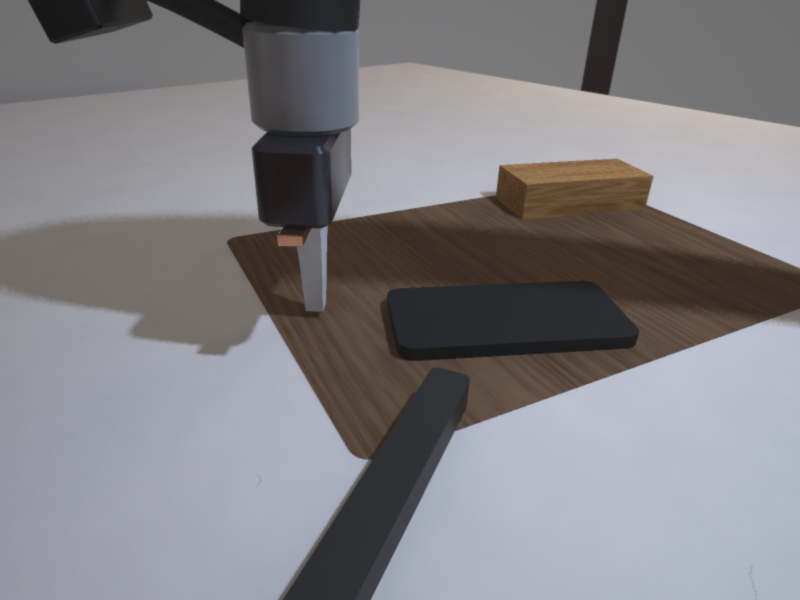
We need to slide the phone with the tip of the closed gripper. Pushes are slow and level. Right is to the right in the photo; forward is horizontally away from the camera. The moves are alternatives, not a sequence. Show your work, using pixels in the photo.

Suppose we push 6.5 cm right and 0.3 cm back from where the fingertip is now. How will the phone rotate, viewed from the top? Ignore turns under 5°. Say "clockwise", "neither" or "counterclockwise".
Center of mass: (506, 316)
Path: (316, 307) to (416, 312)
The line of the push goes through the center of mass.
That leaves almost no lever to turn it.
Answer: neither

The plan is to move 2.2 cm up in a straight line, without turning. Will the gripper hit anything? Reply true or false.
Path of the gripper's tip: (316, 307) to (314, 277)
Height above the table: 0.4 cm to 2.6 cm
Nothing is in the way.
Answer: false

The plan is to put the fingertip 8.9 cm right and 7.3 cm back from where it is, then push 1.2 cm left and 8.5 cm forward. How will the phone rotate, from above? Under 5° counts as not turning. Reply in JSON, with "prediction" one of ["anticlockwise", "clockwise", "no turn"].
Center of mass: (506, 316)
Path: (465, 380) to (435, 301)
Looking along the push, its line passes 4.2 cm left of the center of mass.
Pushing on the left turns it clockwise.
Answer: {"prediction": "clockwise"}
